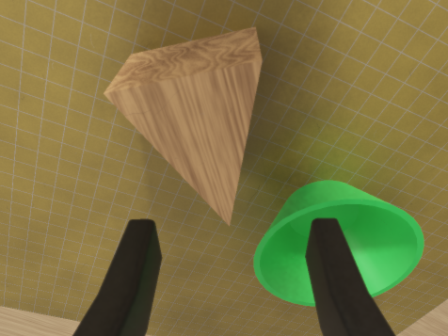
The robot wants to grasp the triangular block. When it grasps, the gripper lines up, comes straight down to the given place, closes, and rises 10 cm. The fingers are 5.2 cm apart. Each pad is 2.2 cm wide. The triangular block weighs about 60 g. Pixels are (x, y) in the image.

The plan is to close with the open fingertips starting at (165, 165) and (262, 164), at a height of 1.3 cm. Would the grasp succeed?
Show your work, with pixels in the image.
Way in: clear.
The fingers overlap it by 3.0 cm from their tips.
Width at the pads: 1.8 cm
Once gripped, the pads press on it about 20° from head-on.
Weight: about 60 g
Center of mass: (204, 112), 3.6 cm horizontally from the middle of where it's gripped
The pads can hold that.
Answer: Yes
